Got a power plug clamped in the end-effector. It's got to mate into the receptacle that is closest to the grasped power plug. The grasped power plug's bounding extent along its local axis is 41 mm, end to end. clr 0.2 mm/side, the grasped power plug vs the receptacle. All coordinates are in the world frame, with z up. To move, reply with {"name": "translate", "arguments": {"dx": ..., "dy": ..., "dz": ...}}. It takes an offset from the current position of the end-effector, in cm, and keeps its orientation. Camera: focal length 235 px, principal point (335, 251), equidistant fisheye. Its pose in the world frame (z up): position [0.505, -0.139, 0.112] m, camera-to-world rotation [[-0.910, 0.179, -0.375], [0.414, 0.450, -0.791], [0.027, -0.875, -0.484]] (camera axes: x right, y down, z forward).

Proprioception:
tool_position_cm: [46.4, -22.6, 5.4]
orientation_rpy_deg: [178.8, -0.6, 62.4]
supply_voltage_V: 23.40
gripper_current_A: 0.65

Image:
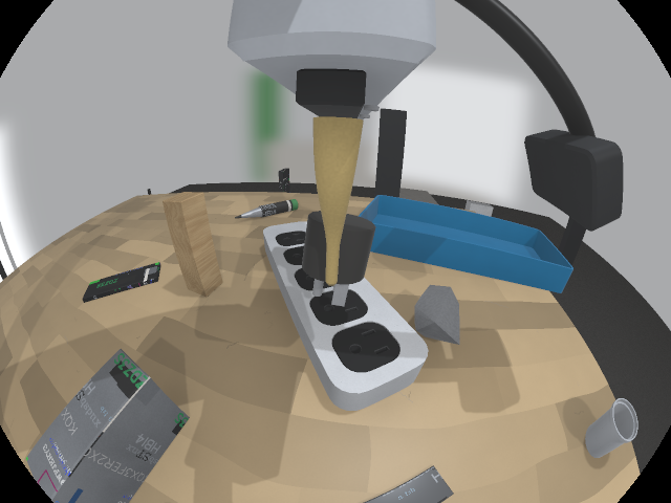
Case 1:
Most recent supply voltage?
23.40 V
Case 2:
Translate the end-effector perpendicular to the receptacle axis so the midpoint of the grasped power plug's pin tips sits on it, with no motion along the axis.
{"name": "translate", "arguments": {"dx": -0.9, "dy": -0.5, "dz": 0.0}}
